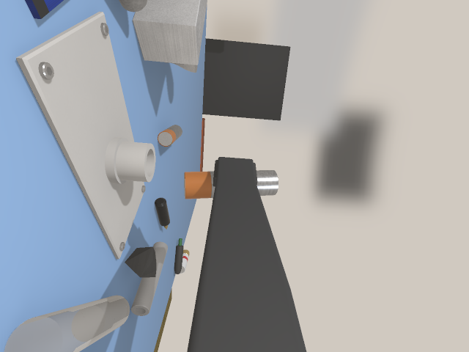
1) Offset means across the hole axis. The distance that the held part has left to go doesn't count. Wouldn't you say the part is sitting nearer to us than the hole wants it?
Yes

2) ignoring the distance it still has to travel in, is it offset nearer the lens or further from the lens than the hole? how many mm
nearer the lens, 4.6 mm

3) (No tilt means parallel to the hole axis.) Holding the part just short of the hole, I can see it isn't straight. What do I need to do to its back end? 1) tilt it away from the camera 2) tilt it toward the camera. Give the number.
2

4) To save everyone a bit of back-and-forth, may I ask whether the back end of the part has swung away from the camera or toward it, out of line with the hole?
Away

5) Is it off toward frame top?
No

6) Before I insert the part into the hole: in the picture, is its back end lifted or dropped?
Lifted

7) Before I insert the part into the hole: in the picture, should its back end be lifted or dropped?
Dropped

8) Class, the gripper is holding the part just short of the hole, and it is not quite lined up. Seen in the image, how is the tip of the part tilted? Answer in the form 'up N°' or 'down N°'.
down 5.4°
